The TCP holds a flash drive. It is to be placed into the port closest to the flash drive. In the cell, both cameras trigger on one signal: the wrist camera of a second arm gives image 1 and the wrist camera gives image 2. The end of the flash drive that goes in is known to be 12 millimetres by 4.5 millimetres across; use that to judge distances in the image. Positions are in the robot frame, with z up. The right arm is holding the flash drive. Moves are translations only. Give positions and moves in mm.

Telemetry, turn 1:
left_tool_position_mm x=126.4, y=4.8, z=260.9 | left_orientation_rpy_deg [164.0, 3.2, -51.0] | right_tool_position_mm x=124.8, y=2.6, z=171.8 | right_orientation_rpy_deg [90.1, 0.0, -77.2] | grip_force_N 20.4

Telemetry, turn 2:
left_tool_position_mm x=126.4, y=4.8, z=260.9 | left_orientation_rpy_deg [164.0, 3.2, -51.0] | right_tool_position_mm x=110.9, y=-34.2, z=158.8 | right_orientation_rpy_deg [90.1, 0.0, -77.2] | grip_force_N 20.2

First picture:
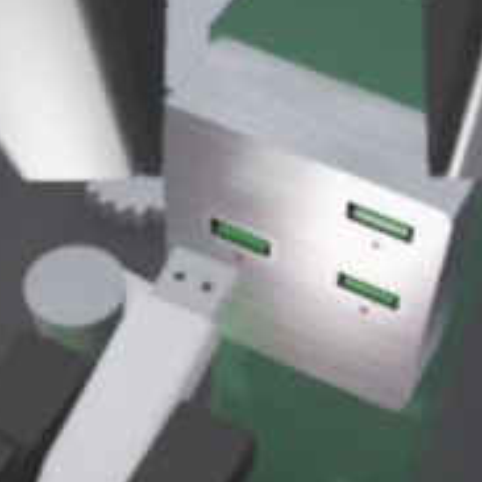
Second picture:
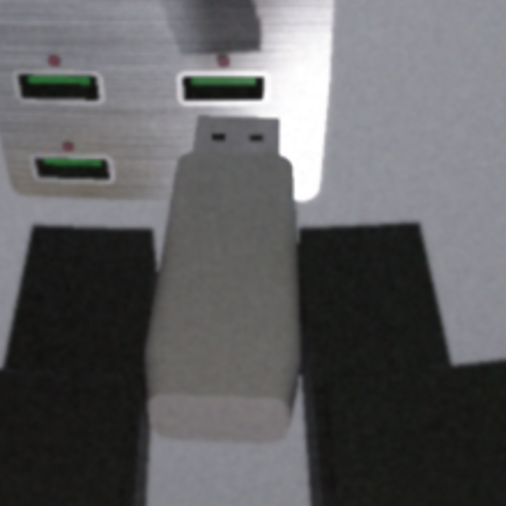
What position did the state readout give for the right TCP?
x=110.9, y=-34.2, z=158.8

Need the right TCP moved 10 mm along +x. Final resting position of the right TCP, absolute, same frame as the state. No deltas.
x=120.9, y=-34.2, z=158.8

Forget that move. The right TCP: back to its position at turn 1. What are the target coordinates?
x=124.8, y=2.6, z=171.8
